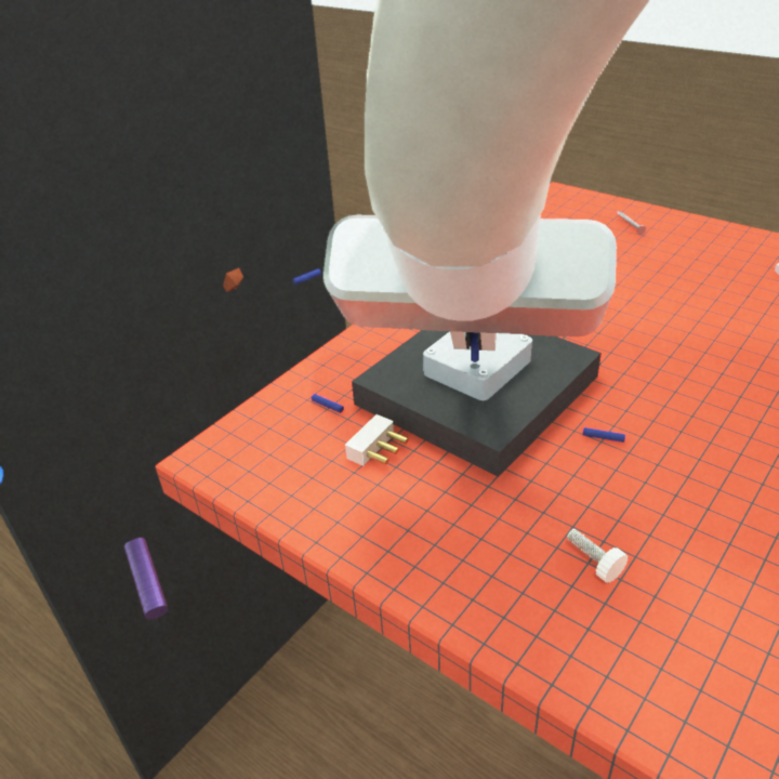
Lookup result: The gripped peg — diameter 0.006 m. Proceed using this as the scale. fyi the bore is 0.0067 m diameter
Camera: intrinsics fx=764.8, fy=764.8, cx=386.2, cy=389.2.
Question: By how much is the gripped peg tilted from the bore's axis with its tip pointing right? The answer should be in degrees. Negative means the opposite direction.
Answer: 0

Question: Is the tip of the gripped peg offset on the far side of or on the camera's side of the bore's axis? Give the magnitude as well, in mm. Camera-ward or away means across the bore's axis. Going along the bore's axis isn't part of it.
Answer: camera's side, 0.3 mm
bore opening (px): (474, 365)
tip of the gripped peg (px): (474, 360)
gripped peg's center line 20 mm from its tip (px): (475, 336)
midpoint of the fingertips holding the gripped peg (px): (475, 338)
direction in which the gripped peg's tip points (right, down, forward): [0.06, 0.79, 0.61]
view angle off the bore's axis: 54°
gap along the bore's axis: 4.6 mm
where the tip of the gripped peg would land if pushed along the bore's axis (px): (474, 365)
